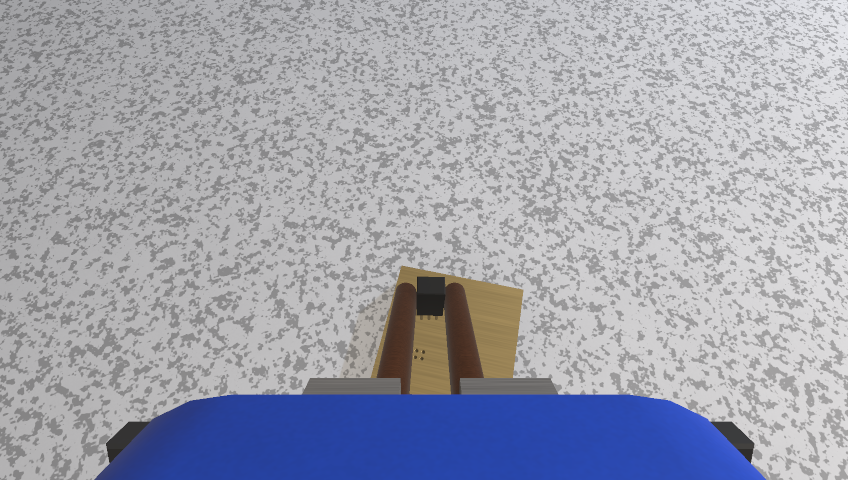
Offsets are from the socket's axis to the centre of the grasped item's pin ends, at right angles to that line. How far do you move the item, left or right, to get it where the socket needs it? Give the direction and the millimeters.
5 mm left
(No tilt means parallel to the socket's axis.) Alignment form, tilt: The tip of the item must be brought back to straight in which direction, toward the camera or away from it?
The tip must be brought back 3° away from the camera.
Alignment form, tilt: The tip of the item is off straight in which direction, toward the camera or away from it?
The tip is off straight by 3° toward the camera.
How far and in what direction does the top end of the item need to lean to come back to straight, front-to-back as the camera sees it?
3° toward the camera
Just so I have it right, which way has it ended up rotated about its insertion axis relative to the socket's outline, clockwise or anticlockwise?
Anticlockwise
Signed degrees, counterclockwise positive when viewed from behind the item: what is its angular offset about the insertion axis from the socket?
+12
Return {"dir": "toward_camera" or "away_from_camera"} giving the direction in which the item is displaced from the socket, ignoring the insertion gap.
{"dir": "away_from_camera"}
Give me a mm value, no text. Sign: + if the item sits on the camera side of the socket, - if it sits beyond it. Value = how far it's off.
-7
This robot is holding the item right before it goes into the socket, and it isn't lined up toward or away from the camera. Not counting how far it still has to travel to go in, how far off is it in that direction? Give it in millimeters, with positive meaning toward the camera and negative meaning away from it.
-7 mm
